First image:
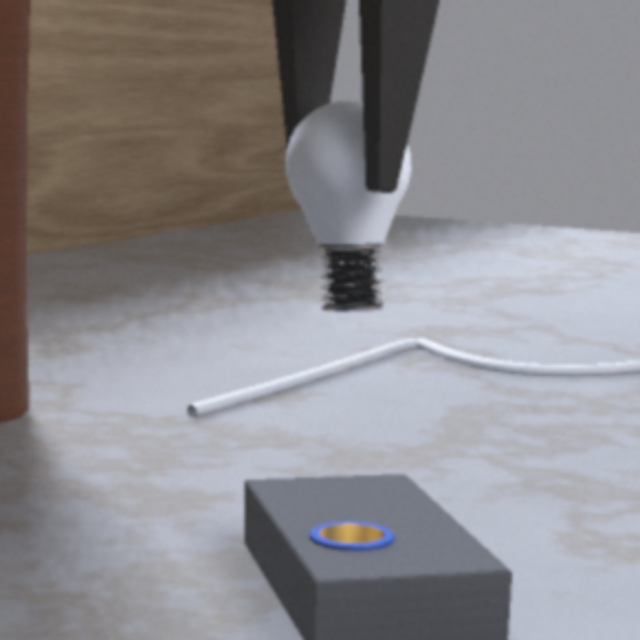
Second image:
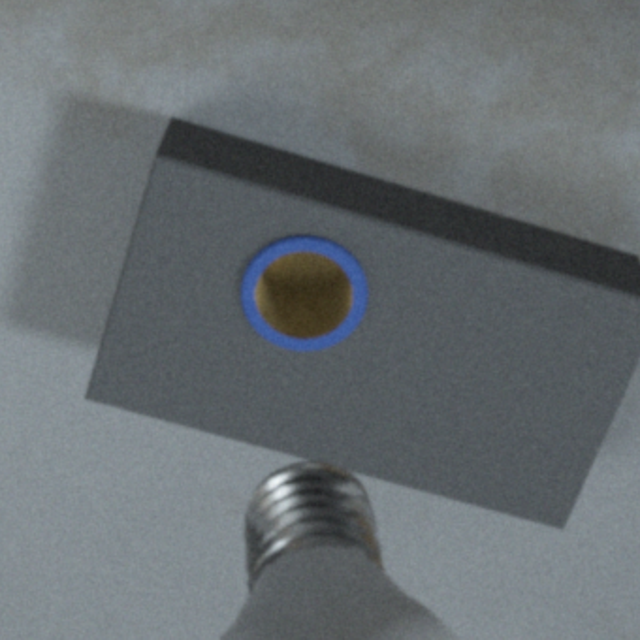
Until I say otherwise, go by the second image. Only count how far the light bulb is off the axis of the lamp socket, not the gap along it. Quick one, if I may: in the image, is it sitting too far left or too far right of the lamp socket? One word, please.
right
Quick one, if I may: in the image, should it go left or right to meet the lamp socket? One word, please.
left
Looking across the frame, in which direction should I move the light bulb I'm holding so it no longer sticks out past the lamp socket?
To the left.
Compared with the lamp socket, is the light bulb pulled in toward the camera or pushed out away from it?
Pulled in
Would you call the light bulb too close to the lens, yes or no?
Yes
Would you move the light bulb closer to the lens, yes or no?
No
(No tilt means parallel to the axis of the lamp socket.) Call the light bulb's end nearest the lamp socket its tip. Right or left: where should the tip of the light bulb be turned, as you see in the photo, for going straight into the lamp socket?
right
